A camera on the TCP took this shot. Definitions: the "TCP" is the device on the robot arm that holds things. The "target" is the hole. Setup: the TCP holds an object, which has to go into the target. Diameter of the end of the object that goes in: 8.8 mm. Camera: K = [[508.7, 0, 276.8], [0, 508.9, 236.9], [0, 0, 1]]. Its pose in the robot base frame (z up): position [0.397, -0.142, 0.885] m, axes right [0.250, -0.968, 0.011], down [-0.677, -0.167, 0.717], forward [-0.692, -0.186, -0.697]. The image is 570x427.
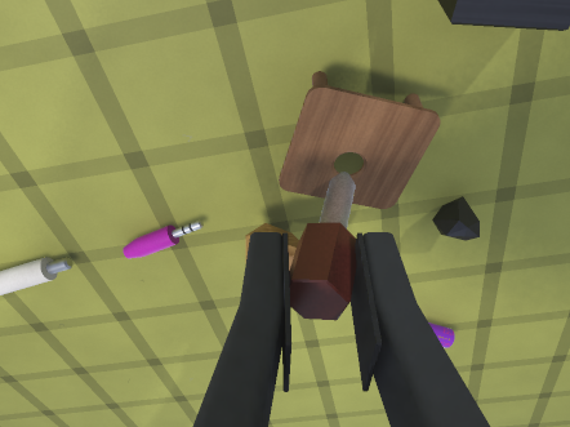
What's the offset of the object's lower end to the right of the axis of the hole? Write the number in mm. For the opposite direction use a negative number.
-2.1
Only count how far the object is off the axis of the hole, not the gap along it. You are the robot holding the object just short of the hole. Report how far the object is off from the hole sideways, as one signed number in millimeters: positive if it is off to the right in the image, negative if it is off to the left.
-2.1 mm
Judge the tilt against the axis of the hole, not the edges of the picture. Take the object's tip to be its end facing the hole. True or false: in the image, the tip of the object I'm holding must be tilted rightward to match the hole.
False
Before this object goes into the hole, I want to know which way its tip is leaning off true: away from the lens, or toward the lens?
Away from the lens
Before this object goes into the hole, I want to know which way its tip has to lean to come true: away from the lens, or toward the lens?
Toward the lens
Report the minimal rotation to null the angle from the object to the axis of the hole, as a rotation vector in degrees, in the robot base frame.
[14, 3, 0]
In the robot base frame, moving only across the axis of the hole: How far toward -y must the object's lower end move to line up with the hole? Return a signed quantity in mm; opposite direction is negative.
+0.9
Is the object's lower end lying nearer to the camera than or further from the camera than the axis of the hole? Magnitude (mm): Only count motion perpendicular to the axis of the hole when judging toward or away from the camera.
Further, 2.0 mm
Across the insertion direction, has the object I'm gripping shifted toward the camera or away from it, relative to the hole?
It has shifted away from the camera.
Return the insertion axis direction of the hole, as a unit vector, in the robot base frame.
[0.00, 0.00, -1.00]
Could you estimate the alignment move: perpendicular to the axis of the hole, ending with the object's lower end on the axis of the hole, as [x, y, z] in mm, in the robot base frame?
[2.7, -0.9, 0.0]
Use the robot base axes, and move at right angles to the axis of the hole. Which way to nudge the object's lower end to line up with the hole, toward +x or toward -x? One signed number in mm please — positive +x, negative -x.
+2.7
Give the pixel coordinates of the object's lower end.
(344, 176)
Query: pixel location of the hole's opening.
(349, 166)
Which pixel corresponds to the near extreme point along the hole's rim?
(347, 154)
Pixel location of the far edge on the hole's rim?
(350, 177)
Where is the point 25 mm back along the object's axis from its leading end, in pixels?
(332, 226)
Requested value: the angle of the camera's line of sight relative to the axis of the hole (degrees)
38.6 degrees
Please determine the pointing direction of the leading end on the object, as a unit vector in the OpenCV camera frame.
[0.23, -0.69, 0.68]
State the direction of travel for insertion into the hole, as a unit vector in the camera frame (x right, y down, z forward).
[-0.01, -0.72, 0.70]
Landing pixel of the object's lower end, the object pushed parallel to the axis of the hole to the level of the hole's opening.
(343, 171)
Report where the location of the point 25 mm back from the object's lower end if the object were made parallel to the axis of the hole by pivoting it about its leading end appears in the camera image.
(352, 228)
